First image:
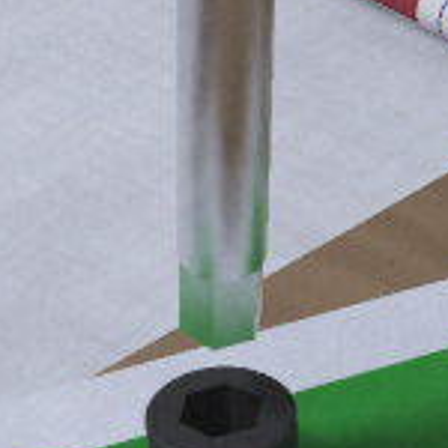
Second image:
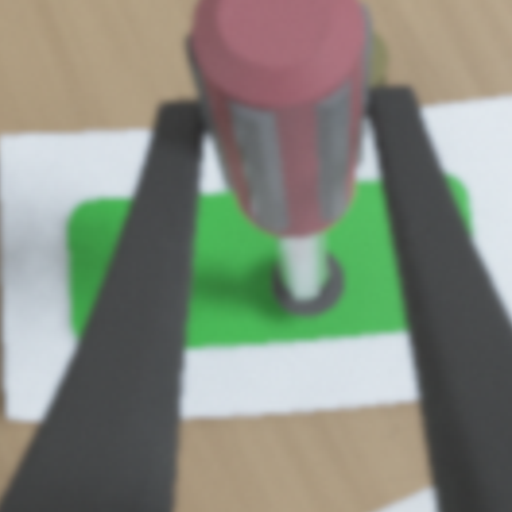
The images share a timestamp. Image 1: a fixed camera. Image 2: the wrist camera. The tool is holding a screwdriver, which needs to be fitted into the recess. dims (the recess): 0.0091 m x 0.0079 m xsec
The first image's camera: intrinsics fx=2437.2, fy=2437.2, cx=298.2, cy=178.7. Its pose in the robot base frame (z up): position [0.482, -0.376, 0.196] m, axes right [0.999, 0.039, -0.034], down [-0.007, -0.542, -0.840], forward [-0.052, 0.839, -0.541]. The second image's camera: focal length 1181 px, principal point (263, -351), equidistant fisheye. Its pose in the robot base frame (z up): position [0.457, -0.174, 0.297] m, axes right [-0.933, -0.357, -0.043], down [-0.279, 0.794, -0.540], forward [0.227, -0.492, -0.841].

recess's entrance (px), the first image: (220, 410)
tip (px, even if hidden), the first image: (220, 323)
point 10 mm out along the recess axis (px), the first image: (215, 330)
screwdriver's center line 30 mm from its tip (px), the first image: (224, 90)
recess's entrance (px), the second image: (308, 281)
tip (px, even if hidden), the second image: (304, 280)
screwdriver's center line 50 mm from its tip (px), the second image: (298, 219)
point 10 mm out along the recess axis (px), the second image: (307, 280)
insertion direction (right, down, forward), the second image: [0.04, 0.54, 0.84]
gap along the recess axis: 10.7 mm
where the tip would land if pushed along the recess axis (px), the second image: (305, 282)
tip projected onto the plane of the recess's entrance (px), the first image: (226, 408)

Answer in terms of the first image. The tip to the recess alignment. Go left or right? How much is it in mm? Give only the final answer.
left, 0.6 mm

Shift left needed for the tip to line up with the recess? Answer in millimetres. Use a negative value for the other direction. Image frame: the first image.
0.6

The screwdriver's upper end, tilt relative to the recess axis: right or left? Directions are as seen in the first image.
right

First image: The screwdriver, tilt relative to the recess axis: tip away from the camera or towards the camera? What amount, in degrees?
away, 9 degrees
